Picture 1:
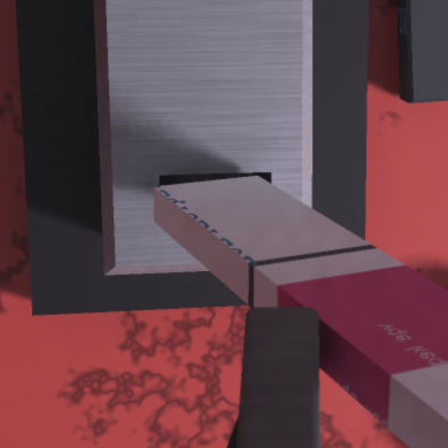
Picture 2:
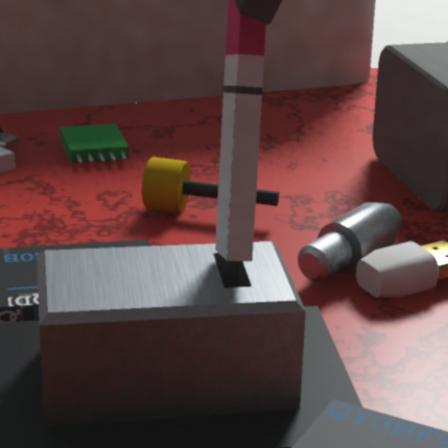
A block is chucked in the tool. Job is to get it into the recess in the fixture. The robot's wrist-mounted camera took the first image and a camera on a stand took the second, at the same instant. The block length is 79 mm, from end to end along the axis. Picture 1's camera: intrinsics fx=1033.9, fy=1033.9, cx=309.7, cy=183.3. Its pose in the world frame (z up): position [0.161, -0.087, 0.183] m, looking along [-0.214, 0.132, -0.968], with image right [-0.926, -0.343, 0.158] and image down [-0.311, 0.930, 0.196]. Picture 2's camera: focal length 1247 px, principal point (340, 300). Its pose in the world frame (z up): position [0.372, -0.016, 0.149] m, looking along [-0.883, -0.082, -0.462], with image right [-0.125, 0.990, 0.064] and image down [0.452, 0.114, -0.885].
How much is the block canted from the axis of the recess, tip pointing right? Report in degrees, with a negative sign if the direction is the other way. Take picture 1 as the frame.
-18

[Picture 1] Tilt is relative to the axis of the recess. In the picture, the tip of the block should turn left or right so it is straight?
right

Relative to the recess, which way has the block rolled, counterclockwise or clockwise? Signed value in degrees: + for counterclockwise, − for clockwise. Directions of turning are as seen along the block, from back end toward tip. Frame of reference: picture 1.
0

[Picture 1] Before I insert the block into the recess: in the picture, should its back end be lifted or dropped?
Lifted

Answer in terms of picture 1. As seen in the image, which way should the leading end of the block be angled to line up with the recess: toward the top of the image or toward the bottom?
bottom

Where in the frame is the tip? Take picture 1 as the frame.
(206, 198)

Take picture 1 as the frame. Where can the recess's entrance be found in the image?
(216, 192)

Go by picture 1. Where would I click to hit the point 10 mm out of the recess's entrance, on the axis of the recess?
(221, 207)

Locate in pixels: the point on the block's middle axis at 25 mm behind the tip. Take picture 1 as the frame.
(280, 251)

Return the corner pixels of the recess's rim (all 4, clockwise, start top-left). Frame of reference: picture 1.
(158, 175), (271, 172), (271, 210), (159, 213)

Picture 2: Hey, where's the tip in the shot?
(233, 255)

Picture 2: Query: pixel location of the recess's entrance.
(232, 269)

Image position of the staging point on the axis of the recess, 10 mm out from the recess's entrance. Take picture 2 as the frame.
(233, 226)

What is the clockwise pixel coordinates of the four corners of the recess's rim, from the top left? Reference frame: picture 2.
(212, 253), (239, 251), (252, 286), (224, 288)

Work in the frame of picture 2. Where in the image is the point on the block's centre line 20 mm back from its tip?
(238, 159)

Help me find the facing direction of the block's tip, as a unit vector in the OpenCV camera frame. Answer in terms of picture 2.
[-0.07, 0.99, 0.16]

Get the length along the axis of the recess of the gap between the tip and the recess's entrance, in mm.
4.0

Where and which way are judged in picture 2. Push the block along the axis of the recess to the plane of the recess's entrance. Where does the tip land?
(232, 272)

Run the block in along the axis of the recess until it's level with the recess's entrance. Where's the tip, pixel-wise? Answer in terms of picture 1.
(205, 192)

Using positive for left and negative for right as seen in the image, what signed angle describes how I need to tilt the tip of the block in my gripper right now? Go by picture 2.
-2°

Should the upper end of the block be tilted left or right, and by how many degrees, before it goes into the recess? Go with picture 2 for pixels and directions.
Left, 2 degrees

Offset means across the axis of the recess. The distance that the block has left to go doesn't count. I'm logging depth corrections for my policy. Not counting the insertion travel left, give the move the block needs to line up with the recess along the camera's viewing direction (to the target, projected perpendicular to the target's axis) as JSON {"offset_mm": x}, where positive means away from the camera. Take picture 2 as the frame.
{"offset_mm": 1.6}

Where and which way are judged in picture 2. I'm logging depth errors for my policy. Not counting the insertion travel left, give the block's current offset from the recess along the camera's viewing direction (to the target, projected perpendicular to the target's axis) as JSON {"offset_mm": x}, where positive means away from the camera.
{"offset_mm": -1.6}
